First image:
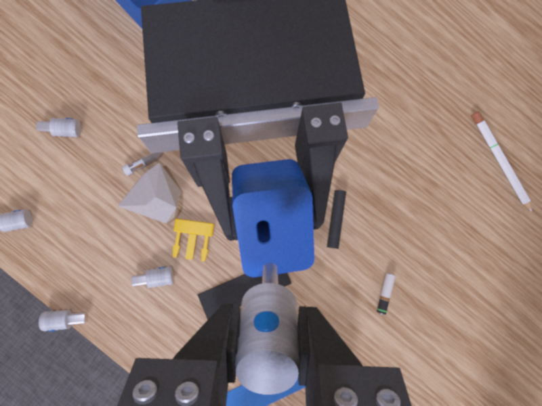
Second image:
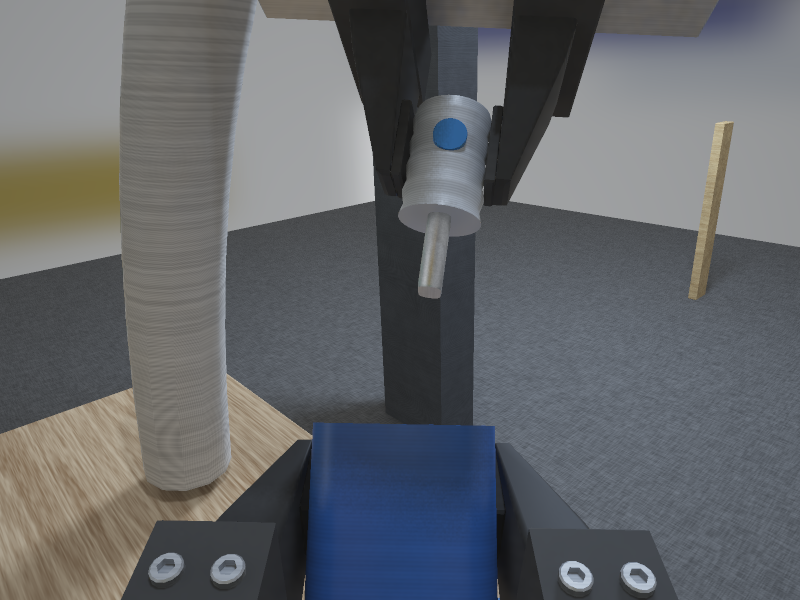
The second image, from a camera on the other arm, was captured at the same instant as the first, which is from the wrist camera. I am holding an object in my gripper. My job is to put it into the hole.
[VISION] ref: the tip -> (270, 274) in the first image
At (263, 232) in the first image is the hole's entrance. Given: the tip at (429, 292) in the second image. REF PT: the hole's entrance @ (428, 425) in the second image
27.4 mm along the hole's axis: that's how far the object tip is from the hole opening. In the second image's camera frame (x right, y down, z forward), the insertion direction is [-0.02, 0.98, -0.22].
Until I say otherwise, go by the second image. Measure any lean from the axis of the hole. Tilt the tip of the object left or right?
Right

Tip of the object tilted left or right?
Left

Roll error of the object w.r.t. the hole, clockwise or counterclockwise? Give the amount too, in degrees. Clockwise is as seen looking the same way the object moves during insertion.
2° clockwise
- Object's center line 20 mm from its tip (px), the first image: (269, 315)
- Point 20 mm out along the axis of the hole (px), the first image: (268, 261)
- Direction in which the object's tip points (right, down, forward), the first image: [0.02, -0.49, 0.87]
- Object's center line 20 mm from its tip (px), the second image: (441, 204)
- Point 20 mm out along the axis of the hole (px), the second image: (429, 327)
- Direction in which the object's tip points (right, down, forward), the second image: [-0.14, 0.97, -0.21]
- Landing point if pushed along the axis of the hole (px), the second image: (428, 425)
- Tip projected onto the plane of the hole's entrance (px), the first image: (263, 232)

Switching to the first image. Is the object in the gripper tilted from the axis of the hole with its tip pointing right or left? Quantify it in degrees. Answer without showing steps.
7° right
